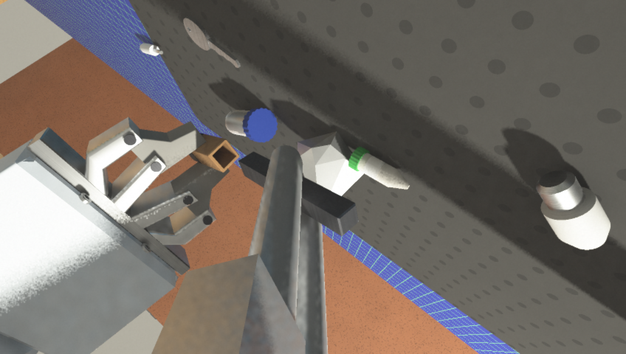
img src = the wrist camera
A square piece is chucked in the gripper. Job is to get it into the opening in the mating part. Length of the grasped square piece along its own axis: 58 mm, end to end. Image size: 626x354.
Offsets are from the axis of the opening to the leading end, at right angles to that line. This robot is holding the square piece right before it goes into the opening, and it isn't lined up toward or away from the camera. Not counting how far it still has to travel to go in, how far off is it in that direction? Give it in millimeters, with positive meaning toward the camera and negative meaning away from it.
-5.9 mm
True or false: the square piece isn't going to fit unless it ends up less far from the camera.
True
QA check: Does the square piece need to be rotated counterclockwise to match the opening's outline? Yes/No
Yes
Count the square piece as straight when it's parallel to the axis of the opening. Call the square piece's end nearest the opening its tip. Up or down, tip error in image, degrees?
Up 7°
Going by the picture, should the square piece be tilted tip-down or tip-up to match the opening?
tip-down
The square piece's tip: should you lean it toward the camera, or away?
away
